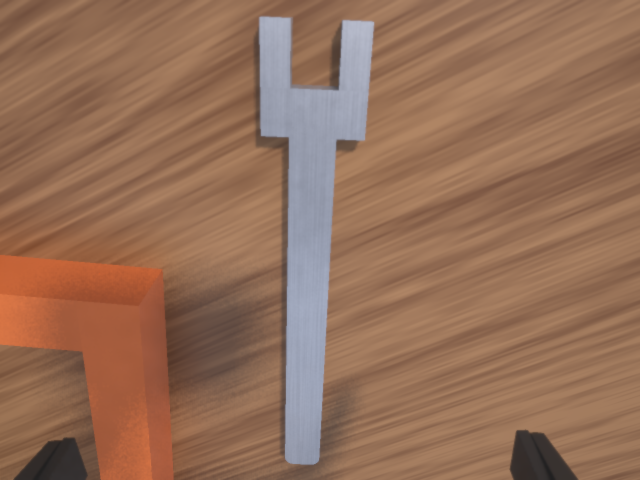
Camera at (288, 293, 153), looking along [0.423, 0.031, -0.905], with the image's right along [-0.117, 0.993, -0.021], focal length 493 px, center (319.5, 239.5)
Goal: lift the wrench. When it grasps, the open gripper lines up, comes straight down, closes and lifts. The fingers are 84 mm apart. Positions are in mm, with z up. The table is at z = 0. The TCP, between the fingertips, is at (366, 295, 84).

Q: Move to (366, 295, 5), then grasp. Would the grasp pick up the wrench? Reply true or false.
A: true

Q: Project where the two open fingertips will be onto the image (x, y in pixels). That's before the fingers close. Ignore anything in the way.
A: (186, 268) and (433, 260)

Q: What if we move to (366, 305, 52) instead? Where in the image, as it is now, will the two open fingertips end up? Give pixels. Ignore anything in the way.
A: (174, 358) and (505, 350)

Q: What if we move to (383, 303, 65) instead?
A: (154, 444) and (496, 439)
